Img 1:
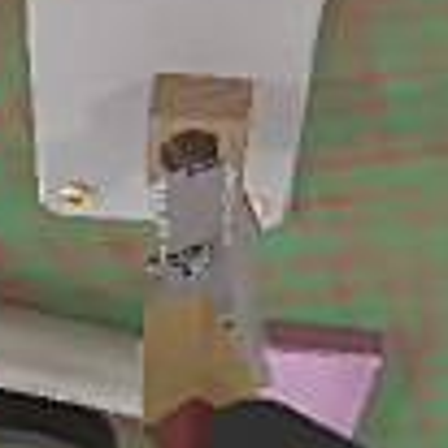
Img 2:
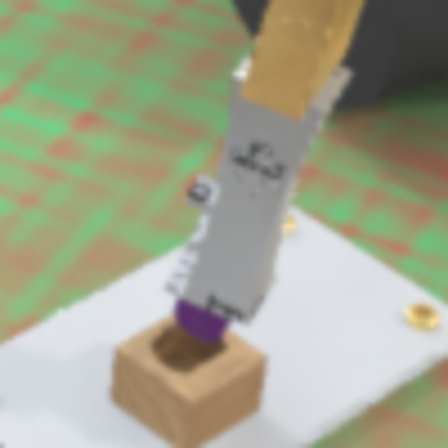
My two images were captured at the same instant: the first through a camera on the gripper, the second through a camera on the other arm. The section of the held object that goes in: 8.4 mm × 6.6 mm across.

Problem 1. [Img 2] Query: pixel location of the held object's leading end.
(208, 321)
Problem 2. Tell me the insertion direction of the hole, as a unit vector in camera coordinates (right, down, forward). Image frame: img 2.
[-0.04, 0.69, 0.72]
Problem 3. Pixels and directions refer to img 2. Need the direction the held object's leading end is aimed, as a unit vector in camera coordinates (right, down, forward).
[-0.22, 0.72, 0.66]
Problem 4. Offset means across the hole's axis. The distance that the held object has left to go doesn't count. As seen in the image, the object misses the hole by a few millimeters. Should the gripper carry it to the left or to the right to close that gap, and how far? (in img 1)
To the left, 1 mm
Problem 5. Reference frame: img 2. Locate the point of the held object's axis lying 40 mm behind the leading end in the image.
(315, 10)
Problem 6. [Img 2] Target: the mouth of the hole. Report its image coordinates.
(191, 348)
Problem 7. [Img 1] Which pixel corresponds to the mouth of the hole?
(195, 156)
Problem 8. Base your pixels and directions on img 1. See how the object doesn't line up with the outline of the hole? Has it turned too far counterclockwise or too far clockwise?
counterclockwise
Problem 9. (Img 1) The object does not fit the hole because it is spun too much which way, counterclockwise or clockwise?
counterclockwise
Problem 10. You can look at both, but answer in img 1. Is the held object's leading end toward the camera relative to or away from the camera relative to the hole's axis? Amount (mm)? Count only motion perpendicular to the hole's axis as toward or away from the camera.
toward, 1 mm
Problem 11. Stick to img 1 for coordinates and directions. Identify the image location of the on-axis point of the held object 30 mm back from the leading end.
(208, 346)
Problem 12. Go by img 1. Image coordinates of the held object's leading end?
(204, 179)
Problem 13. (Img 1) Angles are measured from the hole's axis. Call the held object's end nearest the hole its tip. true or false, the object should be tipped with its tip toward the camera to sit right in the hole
true
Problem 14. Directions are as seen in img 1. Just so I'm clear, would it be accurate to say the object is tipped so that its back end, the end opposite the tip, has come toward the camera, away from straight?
Yes
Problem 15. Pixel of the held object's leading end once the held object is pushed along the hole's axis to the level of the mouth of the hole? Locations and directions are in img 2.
(204, 352)
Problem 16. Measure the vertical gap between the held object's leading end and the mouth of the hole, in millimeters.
5 mm
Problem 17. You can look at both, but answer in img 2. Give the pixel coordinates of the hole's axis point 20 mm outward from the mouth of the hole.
(209, 205)
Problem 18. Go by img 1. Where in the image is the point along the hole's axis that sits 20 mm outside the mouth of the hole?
(181, 277)
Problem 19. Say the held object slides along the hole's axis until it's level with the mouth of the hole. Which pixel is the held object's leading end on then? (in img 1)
(207, 154)
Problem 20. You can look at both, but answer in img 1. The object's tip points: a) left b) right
a
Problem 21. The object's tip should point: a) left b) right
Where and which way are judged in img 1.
b
